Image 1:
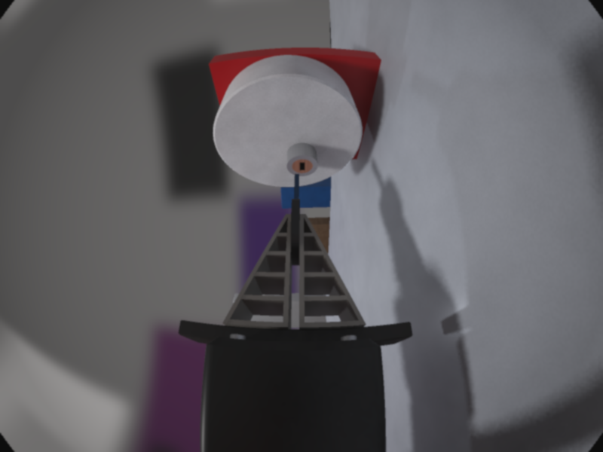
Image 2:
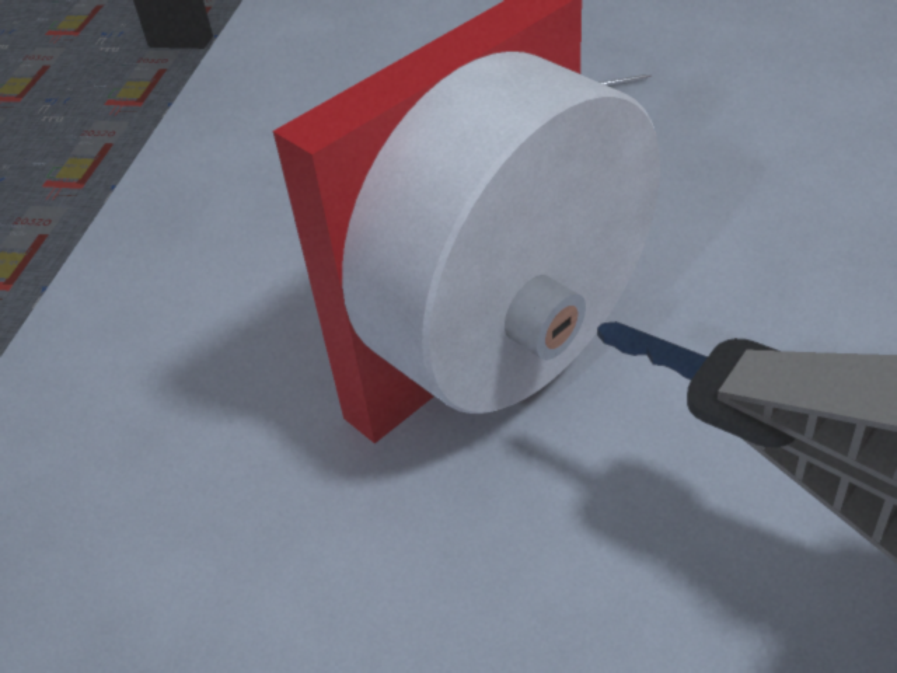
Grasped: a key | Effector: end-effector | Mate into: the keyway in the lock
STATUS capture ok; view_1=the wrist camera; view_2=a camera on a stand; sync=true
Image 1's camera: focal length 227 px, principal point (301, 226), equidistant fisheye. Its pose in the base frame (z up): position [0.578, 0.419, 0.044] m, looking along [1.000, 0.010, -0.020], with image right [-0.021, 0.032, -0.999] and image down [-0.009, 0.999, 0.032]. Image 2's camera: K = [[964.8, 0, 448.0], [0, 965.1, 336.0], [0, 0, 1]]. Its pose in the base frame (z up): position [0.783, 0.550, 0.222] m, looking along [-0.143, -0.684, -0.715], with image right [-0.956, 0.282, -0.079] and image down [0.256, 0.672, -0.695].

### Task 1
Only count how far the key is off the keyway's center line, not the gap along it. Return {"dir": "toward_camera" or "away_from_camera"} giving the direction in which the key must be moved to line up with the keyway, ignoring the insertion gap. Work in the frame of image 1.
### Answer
{"dir": "away_from_camera"}

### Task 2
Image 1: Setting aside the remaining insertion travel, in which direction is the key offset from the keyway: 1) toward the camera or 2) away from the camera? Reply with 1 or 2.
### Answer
1

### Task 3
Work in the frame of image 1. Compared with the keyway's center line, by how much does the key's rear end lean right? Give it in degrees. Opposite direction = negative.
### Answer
-2

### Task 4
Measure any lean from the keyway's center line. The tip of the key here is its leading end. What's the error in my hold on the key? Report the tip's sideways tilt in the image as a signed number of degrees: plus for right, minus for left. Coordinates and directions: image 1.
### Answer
2°

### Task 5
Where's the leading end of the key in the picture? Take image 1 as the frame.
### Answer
(297, 175)

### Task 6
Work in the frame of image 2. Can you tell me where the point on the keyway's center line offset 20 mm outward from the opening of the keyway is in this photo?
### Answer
(622, 364)

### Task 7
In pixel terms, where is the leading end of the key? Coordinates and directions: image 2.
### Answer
(599, 329)

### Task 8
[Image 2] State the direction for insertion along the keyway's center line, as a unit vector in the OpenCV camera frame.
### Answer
[-0.70, -0.47, 0.54]

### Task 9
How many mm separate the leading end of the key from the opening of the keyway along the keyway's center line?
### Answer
9.9 mm

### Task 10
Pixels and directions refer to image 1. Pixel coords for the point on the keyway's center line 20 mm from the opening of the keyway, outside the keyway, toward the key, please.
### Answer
(303, 191)

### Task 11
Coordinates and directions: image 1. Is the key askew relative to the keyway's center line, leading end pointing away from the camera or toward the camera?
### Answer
Away

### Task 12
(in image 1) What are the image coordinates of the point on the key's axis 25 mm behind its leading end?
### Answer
(296, 206)

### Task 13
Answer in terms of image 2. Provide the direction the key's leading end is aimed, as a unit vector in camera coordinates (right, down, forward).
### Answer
[-0.80, -0.35, 0.48]

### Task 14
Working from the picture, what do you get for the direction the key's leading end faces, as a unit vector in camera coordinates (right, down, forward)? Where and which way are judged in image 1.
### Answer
[0.00, -0.80, 0.60]

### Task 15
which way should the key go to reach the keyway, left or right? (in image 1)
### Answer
right

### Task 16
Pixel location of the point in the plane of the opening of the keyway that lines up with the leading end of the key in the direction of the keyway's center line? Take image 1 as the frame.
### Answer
(296, 163)

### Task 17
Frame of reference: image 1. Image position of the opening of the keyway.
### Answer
(302, 166)

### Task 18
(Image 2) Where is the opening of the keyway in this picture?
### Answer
(561, 327)

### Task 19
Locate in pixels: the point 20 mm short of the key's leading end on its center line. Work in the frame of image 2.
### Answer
(670, 357)

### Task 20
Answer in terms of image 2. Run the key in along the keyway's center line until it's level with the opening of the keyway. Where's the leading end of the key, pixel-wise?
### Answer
(569, 311)

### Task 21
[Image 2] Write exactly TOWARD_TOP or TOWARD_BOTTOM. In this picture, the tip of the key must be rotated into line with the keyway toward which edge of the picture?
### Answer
TOWARD_TOP

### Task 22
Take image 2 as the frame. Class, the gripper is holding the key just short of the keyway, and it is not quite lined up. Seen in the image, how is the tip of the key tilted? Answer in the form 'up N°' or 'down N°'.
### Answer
down 9°

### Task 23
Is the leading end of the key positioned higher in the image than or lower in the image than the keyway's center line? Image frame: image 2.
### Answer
Higher

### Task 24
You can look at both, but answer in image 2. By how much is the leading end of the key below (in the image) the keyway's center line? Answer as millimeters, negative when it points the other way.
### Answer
-4.6
